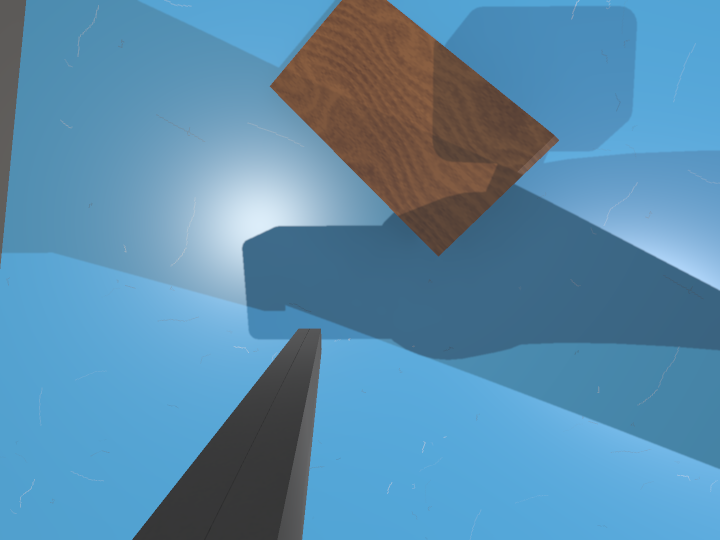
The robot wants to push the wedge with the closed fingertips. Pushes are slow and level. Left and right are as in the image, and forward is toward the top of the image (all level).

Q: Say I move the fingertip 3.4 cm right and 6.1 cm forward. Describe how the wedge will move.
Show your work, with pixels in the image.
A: The push goes from (310, 337) to (401, 176).
In the image, it goes mostly up.
The center of mass is at (418, 138).
The push's line passes through the center of mass.
Pushing up, through the center of mass, slides it with almost no turn.
Answer: It slides along with almost no turn.

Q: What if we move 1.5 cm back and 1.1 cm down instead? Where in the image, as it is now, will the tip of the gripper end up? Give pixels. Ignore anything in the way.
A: (315, 361)

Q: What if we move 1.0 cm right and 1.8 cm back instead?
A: (336, 379)
